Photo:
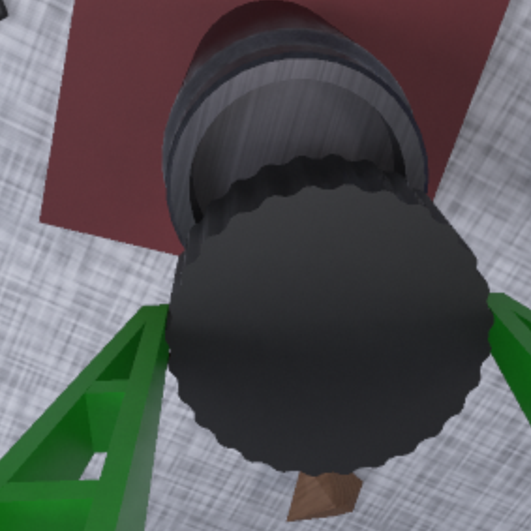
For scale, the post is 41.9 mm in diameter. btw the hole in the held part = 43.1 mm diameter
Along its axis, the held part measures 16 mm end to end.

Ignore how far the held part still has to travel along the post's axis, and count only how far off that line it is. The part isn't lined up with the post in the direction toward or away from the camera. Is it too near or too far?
Too far
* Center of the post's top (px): [297, 190]
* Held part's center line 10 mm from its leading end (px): [324, 323]
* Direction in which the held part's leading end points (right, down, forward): [-0.02, -0.42, 0.91]
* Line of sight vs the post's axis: 17 degrees
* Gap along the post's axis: 1 mm
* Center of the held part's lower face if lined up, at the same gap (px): [298, 192]
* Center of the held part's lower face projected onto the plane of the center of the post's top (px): [317, 293]
